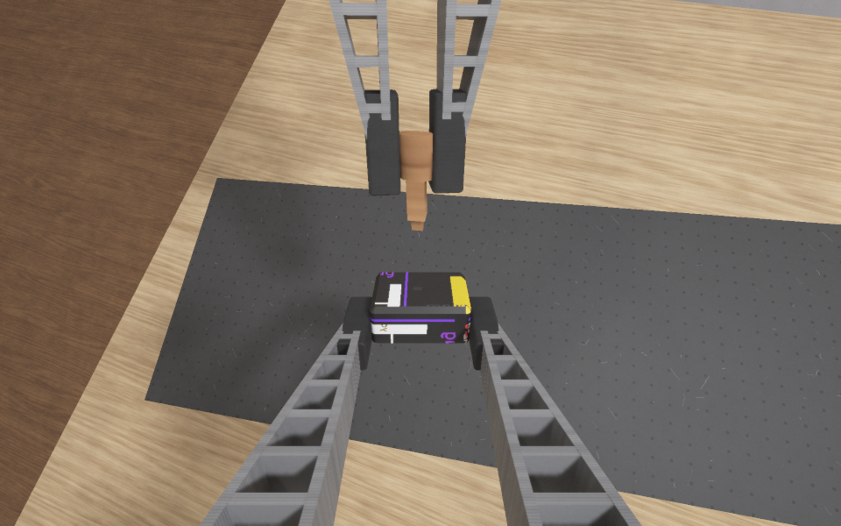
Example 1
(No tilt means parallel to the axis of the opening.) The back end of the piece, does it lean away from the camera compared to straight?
No
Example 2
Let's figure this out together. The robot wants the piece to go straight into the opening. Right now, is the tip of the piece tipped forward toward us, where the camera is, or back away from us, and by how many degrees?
Back away from us, 11 degrees.
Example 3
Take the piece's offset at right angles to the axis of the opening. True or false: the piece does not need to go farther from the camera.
False
